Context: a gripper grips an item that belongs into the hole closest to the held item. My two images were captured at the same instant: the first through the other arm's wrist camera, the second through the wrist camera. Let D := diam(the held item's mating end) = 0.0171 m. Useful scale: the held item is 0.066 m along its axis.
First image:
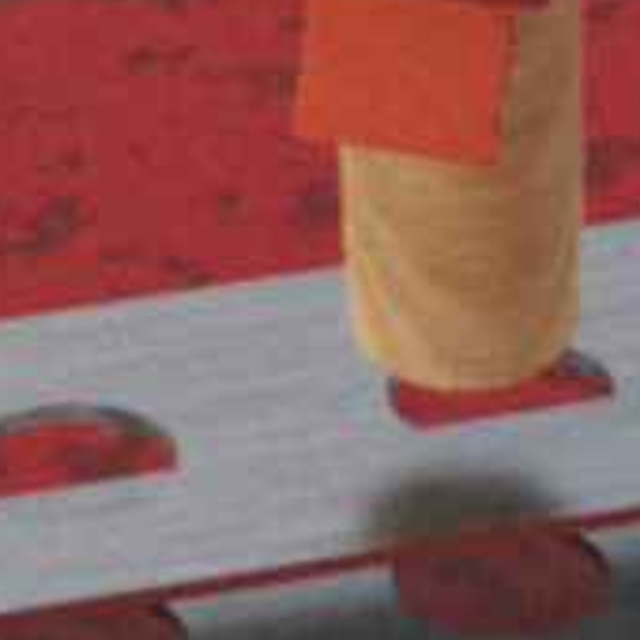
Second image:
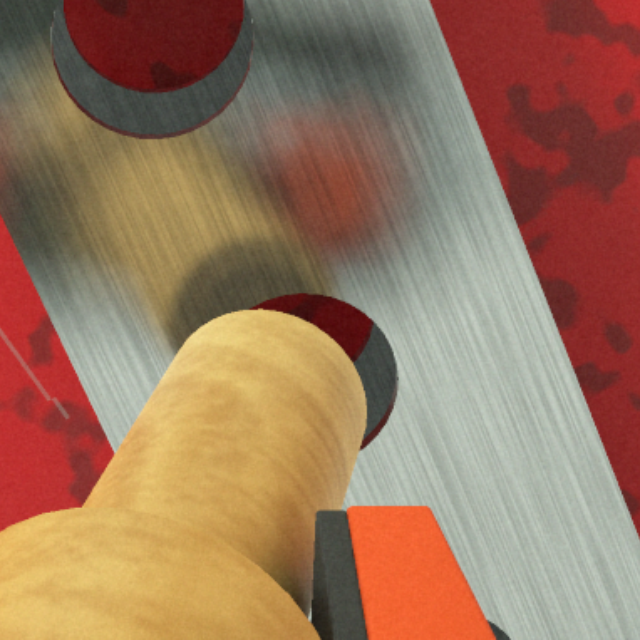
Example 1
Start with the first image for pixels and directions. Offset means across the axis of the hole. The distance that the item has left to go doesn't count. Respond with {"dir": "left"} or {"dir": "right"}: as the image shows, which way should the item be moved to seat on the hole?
{"dir": "right"}
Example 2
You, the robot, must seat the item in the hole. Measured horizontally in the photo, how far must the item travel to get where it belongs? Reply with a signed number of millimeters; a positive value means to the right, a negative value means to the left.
+2.6 mm
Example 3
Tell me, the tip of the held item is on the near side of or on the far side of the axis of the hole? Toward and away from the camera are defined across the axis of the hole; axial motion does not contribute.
Near side
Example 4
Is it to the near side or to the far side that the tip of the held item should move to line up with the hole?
Far side
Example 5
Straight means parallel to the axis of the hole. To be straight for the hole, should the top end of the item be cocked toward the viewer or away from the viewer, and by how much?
Away from the viewer, 14°
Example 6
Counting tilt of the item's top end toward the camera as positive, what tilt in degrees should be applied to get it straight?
-14°
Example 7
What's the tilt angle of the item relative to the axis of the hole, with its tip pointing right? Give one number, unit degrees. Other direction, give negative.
1
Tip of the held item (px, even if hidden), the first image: (464, 328)
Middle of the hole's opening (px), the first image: (500, 390)
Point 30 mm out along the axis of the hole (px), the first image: (498, 36)
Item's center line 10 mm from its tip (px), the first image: (461, 230)
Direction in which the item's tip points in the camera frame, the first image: [0.14, 0.72, 0.68]
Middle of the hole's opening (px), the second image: (302, 383)
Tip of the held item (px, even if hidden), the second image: (270, 394)
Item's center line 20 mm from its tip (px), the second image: (218, 507)
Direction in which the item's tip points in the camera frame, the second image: [0.27, -0.27, 0.93]
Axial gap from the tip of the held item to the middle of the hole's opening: 7.4 mm
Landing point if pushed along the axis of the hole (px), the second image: (264, 359)
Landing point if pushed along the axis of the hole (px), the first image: (465, 412)
